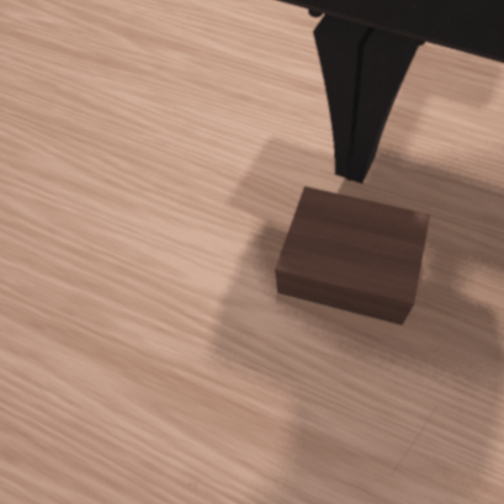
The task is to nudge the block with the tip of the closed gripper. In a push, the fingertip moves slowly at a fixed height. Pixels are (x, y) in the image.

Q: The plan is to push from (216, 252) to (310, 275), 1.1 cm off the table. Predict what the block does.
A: It slides, and turns counterclockwise by about 10° (seen from above).
